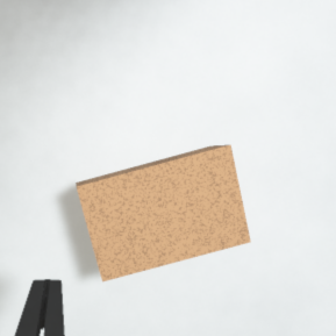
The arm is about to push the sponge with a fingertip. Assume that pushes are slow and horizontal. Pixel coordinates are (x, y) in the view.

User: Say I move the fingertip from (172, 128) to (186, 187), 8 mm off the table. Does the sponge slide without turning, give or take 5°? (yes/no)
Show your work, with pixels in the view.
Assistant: In the view, it goes mostly down.
The center of mass is at (158, 210).
The push's line passes right of the center of mass.
Pushing down, right of the center of mass, turns it clockwise.
Answer: no
